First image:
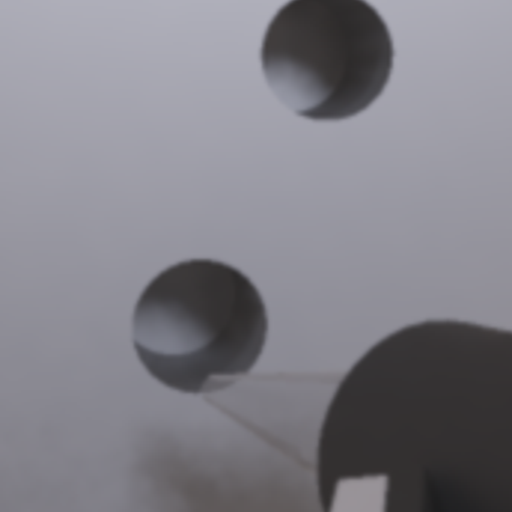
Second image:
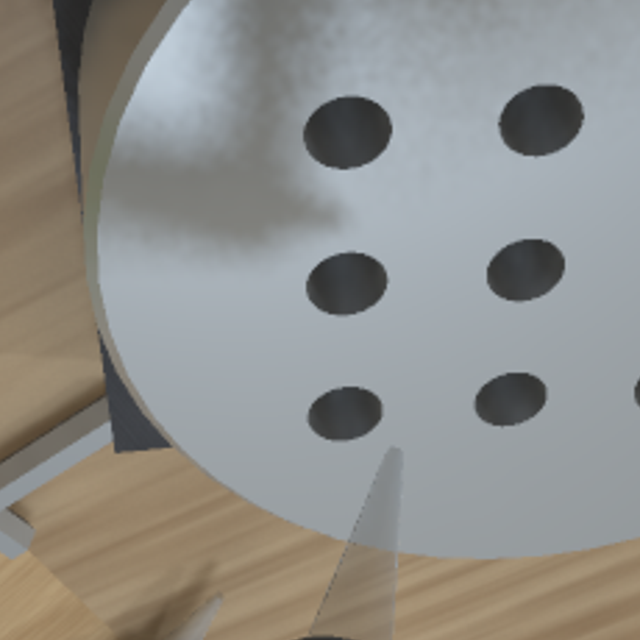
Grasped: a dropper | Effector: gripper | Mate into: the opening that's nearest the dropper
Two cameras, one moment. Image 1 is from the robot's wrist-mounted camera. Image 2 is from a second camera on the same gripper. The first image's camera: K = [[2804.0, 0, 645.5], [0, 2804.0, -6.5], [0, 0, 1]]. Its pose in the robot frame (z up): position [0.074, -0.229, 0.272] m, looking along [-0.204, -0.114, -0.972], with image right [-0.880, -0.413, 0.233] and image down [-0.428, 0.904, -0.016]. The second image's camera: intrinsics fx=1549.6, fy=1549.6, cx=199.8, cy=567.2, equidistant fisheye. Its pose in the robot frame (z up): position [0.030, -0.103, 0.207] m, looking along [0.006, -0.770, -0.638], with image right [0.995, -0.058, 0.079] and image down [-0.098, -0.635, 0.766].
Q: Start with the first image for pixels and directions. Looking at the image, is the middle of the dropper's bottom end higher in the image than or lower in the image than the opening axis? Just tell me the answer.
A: Lower
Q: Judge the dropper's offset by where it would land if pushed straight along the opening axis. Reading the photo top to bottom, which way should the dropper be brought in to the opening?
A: Toward the top
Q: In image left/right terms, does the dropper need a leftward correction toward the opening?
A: No
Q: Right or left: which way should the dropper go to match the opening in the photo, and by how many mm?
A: Right, 1 mm
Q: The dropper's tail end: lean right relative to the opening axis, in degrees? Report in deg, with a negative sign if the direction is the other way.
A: 21
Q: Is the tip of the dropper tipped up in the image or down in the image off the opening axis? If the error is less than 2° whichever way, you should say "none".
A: none
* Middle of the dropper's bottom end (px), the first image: (214, 389)
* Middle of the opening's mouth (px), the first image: (200, 326)
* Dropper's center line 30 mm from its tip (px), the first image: (470, 463)
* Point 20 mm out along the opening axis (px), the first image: (224, 357)
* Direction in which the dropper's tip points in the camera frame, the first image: [-0.57, -0.01, 0.82]
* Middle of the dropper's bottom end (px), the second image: (395, 452)
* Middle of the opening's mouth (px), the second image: (347, 284)
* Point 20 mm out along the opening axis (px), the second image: (374, 405)
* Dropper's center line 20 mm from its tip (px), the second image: (355, 620)
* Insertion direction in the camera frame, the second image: [-0.08, -0.77, 0.64]
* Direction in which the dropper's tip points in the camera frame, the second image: [0.25, -0.83, 0.50]
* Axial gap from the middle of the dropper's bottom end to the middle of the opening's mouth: 28 mm
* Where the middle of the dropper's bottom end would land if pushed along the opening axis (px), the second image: (353, 274)
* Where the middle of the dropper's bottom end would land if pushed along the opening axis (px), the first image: (180, 340)
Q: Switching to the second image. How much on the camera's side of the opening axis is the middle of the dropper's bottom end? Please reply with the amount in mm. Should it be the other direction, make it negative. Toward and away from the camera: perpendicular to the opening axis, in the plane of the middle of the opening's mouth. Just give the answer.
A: 1
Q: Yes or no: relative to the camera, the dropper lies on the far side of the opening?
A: No
